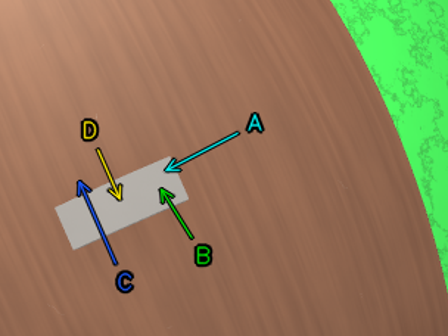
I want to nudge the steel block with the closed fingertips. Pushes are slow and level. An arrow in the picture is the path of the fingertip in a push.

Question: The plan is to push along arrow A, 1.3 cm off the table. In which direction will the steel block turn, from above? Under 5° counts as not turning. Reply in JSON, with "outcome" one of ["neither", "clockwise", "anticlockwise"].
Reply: {"outcome": "neither"}
